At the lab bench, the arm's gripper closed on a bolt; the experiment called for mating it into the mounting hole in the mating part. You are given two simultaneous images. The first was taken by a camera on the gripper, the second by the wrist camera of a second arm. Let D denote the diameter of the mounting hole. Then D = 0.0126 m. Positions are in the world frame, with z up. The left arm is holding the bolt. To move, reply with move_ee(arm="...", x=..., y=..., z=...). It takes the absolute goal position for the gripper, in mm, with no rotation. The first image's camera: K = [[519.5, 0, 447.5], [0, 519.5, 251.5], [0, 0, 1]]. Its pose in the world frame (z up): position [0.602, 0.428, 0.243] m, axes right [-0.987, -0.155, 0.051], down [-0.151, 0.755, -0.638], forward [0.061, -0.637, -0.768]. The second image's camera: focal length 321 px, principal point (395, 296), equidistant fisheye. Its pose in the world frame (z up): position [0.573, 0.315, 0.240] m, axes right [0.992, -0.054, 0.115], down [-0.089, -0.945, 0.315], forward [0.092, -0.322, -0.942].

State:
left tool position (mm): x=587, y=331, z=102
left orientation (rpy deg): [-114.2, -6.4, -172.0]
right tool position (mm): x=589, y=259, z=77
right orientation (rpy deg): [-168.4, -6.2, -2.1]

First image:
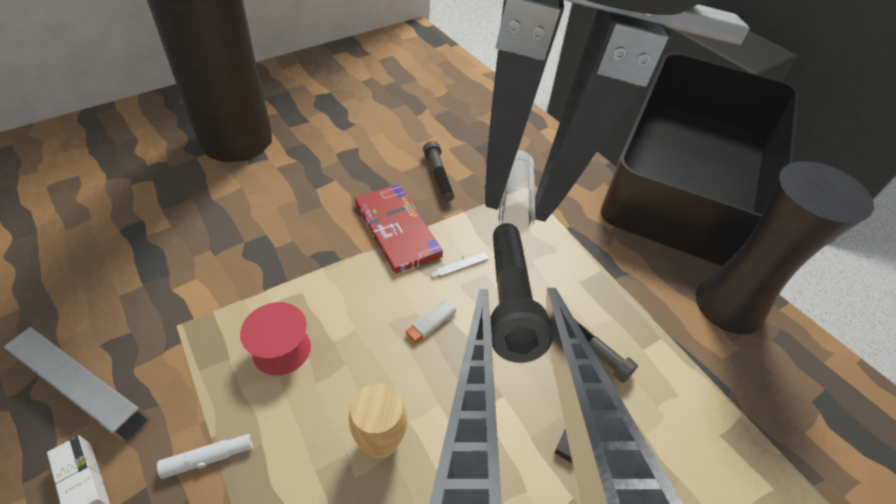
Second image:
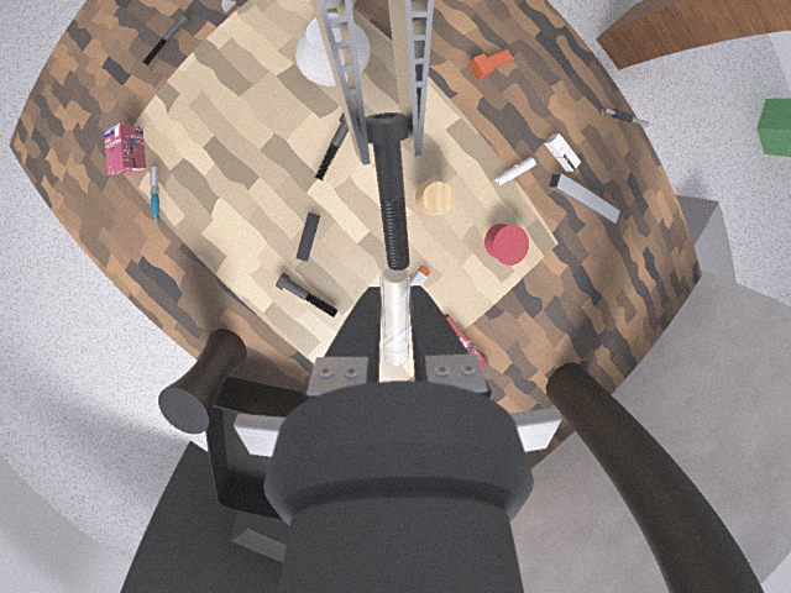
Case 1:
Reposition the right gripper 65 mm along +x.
move_ee(arm="right", x=654, y=259, z=77)
